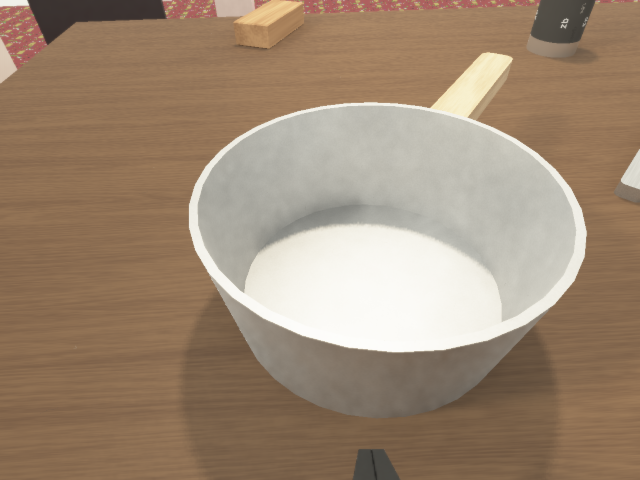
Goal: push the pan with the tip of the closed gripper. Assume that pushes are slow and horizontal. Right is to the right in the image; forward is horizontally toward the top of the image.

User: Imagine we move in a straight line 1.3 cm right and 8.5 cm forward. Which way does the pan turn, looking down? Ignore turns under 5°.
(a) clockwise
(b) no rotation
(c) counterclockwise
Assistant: b
